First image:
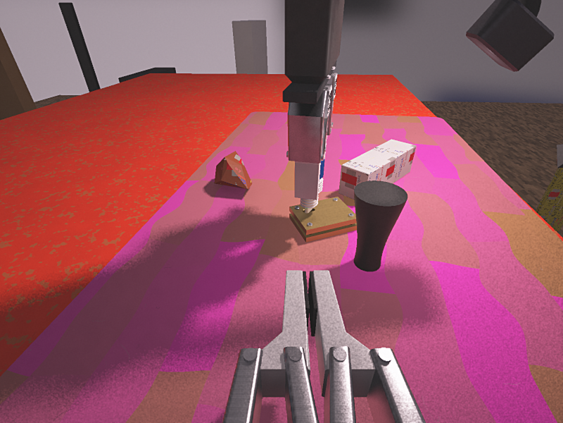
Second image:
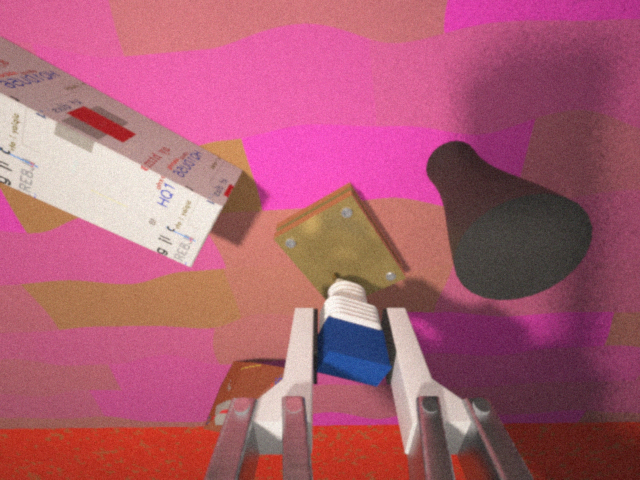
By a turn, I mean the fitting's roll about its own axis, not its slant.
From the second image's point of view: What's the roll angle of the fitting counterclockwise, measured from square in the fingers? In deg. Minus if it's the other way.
-21
